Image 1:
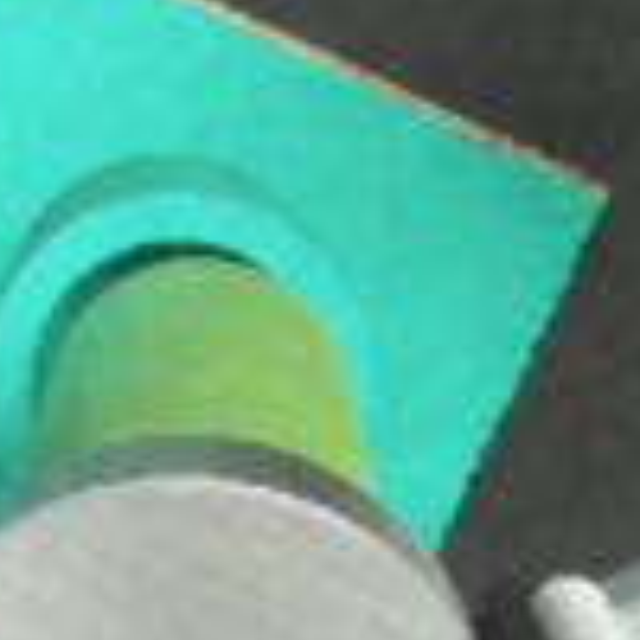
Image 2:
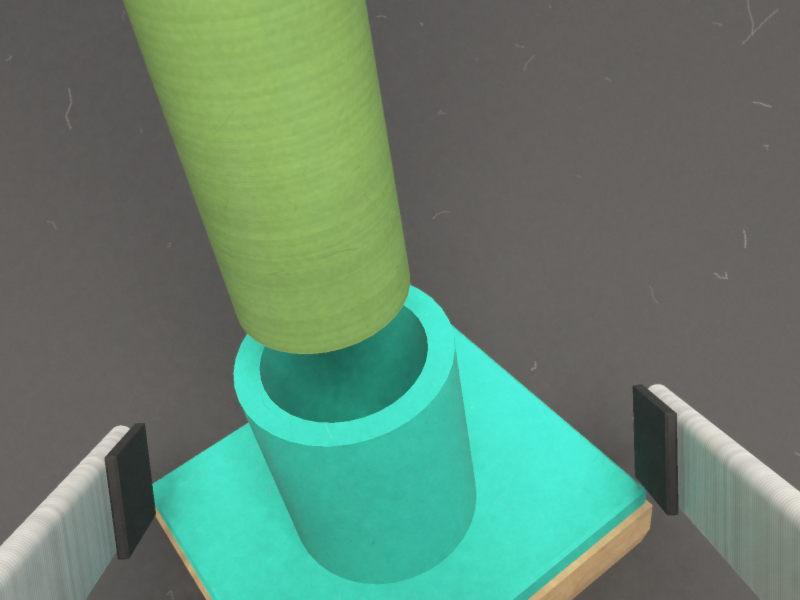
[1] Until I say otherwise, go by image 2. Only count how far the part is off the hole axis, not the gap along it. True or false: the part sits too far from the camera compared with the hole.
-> False
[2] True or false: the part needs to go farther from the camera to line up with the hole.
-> True
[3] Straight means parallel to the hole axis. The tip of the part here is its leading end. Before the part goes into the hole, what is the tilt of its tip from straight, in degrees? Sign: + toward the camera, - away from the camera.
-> +1.6°
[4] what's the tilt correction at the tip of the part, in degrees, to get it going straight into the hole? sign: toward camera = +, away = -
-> -1.6°
